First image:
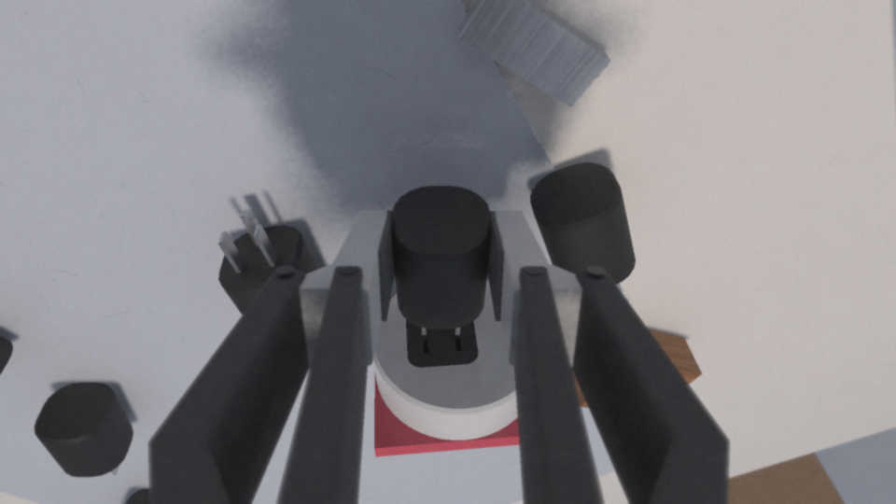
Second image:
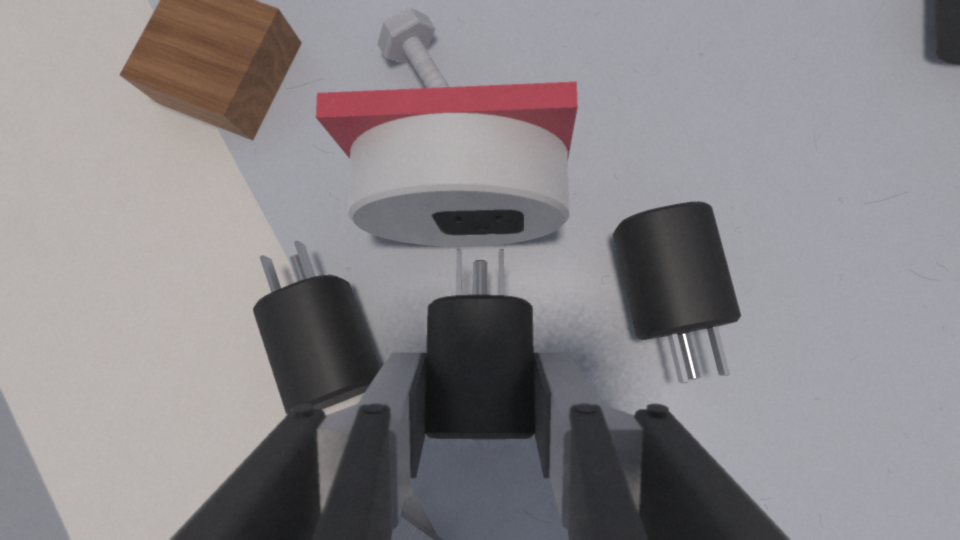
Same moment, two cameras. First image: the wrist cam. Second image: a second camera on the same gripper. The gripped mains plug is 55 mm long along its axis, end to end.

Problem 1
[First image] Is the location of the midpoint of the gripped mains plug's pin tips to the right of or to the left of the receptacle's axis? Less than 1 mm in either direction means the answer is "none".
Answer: none
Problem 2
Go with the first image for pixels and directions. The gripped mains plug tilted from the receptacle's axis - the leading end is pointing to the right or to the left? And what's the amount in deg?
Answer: 0°
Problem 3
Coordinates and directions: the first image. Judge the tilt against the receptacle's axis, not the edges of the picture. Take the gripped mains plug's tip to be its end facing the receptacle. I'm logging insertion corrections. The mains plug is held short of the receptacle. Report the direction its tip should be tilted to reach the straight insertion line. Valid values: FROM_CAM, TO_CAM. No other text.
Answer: TO_CAM
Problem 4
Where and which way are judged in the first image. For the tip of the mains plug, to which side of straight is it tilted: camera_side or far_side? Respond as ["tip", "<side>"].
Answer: ["tip", "far_side"]
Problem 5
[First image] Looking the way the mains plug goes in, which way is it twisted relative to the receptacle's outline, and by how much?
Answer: Clockwise, 5°
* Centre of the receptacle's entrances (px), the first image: (441, 334)
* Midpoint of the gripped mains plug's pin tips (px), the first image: (440, 317)
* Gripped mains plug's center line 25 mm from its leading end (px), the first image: (441, 277)
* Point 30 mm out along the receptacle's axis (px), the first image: (440, 283)
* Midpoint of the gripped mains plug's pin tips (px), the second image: (480, 256)
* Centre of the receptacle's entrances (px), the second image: (479, 223)
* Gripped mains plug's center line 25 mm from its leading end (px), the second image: (480, 335)
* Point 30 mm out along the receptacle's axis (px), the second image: (480, 318)
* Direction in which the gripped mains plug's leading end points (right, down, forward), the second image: [0.00, -0.97, 0.26]
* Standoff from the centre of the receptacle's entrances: 10.4 mm
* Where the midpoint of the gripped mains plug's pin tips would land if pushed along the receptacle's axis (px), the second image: (480, 223)
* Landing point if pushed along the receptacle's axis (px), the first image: (440, 333)
